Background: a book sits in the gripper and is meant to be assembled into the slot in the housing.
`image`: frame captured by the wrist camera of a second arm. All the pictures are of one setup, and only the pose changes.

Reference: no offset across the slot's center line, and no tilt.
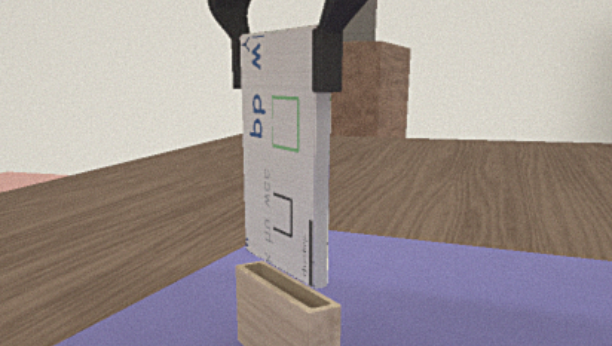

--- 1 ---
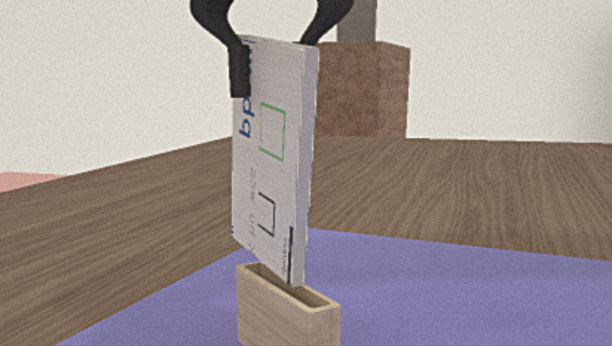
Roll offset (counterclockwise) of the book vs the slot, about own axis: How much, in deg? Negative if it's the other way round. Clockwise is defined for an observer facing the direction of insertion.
0
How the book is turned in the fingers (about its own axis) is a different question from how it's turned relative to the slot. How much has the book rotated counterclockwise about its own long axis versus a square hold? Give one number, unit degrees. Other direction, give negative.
-31
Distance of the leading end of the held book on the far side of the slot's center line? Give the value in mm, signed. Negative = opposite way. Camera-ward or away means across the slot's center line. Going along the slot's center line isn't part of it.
19.8
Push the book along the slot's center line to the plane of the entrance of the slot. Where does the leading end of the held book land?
(265, 269)

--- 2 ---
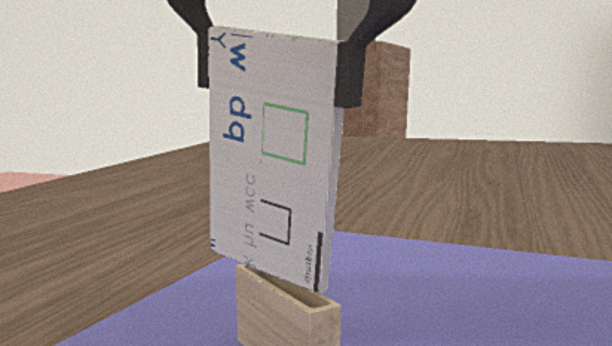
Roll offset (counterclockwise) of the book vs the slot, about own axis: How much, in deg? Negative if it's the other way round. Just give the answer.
24
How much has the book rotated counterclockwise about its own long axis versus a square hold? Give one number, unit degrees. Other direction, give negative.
2
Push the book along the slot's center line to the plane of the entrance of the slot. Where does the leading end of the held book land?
(266, 283)

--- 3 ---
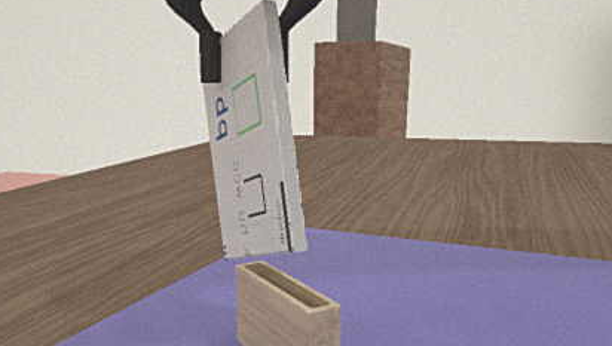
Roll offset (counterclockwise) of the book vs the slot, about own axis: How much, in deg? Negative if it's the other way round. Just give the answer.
3
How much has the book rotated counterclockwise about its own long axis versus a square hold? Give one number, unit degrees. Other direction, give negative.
-29
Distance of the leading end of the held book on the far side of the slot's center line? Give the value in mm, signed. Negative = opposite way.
-3.9
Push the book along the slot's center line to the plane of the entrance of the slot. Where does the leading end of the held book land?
(263, 286)
